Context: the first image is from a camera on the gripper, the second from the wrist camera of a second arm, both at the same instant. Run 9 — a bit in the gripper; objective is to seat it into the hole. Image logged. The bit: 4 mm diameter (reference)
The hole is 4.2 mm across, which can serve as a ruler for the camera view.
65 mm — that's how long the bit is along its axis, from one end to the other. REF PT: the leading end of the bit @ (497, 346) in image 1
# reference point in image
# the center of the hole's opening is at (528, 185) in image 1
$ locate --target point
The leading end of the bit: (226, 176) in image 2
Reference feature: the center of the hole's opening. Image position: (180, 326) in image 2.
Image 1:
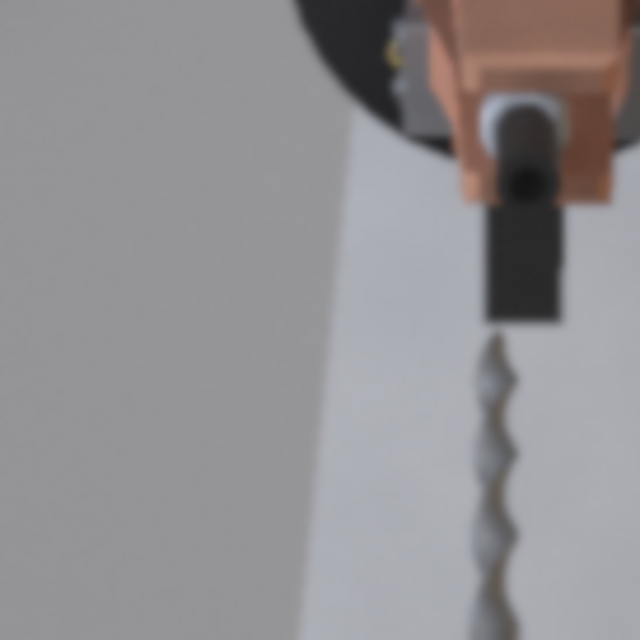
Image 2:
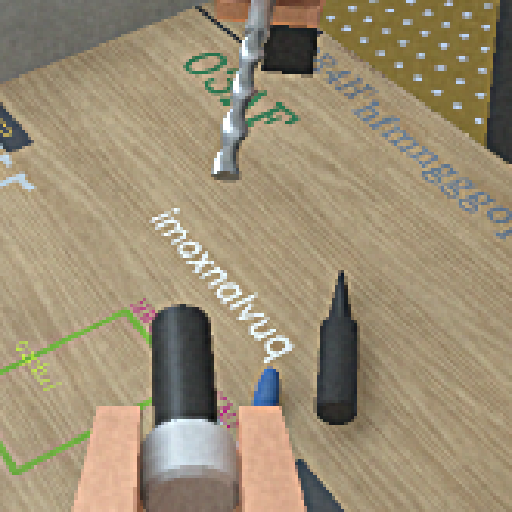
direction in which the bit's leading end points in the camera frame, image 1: [-0.02, -0.58, 0.81]
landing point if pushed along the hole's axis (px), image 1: (497, 247)
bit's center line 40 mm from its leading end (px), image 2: (259, 22)
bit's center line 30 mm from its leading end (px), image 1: (495, 579)
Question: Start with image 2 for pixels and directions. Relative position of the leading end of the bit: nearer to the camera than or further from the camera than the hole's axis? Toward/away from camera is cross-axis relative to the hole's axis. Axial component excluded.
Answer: nearer
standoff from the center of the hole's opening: 24 mm
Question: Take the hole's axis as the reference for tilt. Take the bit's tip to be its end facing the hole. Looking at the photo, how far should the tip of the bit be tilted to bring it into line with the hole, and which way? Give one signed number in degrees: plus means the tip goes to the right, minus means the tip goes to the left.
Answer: 11.8°
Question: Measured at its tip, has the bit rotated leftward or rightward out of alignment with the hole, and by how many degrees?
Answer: Leftward, 11.8°
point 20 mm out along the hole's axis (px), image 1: (531, 260)
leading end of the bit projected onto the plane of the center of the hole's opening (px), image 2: (241, 304)
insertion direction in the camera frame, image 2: [0.05, 0.59, -0.81]
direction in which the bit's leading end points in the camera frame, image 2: [-0.16, 0.58, -0.80]
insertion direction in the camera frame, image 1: [-0.03, -0.40, 0.91]
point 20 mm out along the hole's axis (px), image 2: (174, 215)
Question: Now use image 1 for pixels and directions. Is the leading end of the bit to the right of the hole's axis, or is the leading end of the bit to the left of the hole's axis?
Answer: left
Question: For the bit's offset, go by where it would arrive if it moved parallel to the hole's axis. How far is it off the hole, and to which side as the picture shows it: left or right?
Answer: 3 mm to the left
